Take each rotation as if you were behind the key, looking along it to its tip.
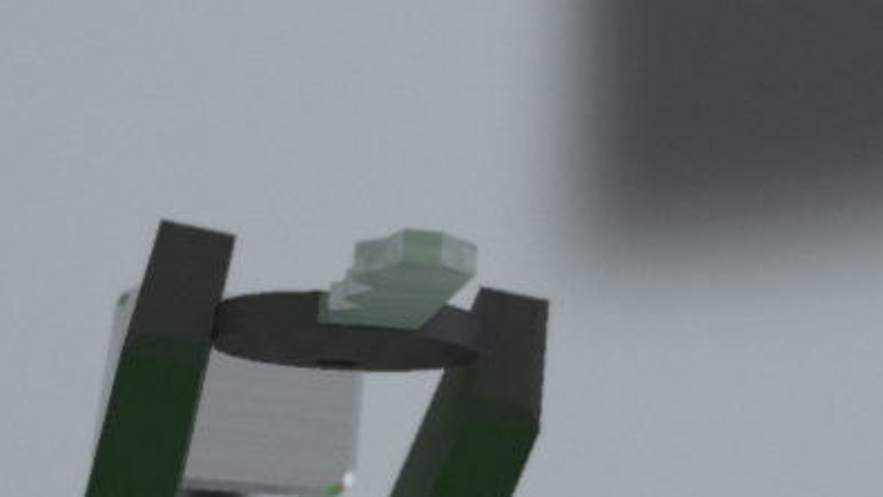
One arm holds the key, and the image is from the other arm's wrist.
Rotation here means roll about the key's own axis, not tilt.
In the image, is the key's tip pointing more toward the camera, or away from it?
Toward
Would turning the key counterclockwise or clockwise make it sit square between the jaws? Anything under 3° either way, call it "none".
Counterclockwise
